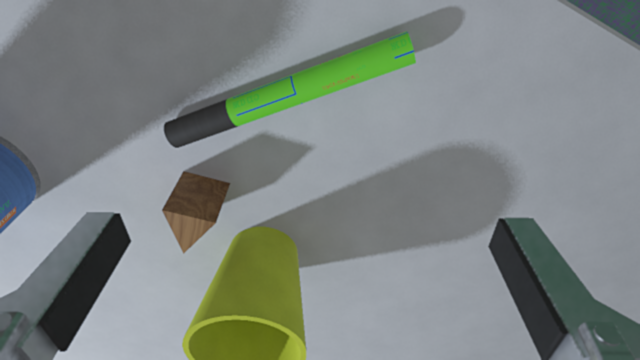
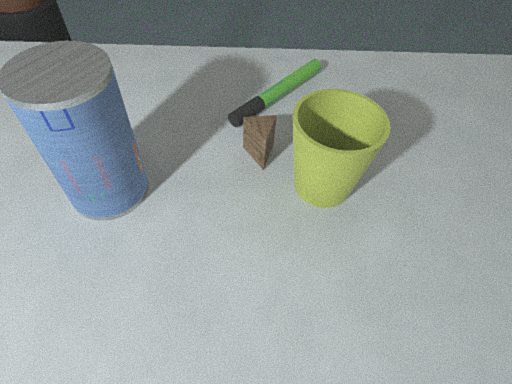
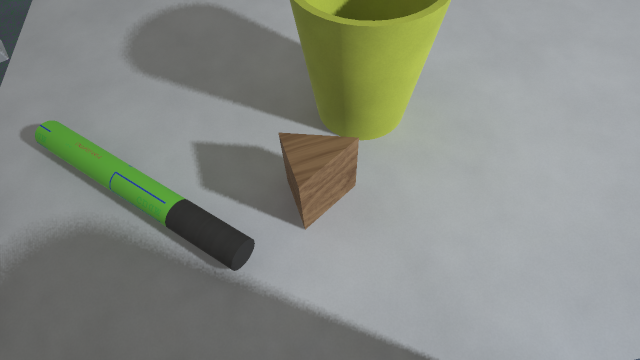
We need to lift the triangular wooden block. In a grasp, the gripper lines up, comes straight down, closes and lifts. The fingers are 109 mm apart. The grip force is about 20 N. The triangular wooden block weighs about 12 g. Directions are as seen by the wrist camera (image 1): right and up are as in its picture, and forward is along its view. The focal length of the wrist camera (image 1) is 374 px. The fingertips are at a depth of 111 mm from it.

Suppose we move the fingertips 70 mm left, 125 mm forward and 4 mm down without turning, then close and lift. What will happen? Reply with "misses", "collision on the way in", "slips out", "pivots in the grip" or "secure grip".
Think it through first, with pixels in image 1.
Open fingertips: (117, 209) and (289, 211)
Their height above the table: 19 mm
Way in: clear.
The fingers overlap it by 20 mm from their tips.
Width at the pads: 25 mm
Once gripped, the pads press on it about 25° from head-on.
Weight: about 12 g
Center of mass: (196, 208), 3 mm horizontally from the middle of where it's gripped
The pads can hold that.
Answer: secure grip
